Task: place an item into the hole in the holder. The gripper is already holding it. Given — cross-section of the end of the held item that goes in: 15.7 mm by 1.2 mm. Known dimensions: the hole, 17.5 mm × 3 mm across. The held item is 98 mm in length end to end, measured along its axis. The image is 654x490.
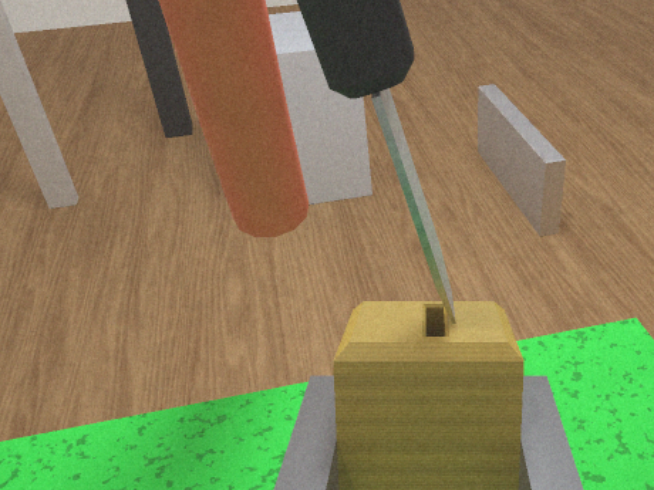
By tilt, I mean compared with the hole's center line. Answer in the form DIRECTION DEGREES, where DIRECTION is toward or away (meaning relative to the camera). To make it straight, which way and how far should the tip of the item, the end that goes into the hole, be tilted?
toward 16.4
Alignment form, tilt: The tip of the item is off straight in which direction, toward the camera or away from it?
The tip is off straight by 16.4° away from the camera.
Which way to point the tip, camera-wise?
Toward the camera.
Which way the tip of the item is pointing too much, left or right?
It points too much to the right.
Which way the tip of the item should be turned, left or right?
It should be turned to the left.
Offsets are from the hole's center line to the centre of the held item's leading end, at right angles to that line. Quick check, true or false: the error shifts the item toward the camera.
False
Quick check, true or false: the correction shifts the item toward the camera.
True
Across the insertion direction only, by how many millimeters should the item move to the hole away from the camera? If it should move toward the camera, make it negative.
-2 mm
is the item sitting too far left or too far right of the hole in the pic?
too far right
